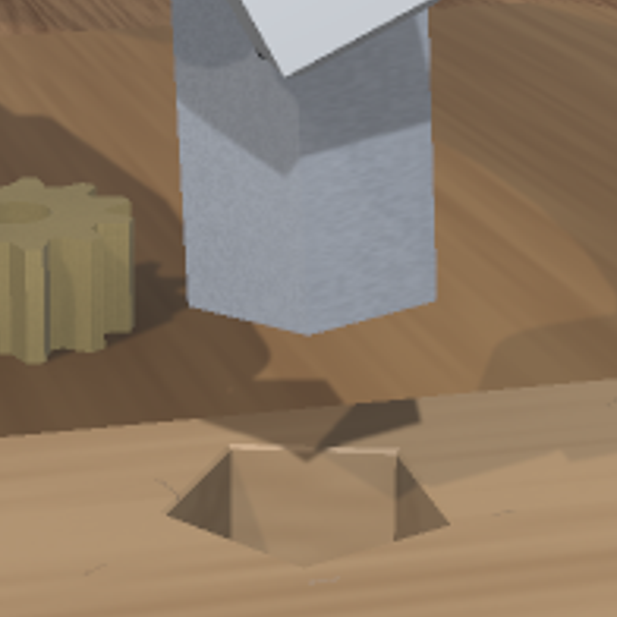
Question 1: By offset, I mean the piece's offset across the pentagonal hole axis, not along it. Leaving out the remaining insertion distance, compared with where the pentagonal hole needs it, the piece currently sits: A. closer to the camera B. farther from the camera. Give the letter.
B
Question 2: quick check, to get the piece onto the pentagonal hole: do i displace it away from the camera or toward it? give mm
toward the camera, 1 mm
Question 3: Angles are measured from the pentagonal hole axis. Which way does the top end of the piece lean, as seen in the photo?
Left
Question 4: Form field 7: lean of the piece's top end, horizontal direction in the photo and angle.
Left, 3°
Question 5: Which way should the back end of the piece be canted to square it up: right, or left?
It should be canted right.
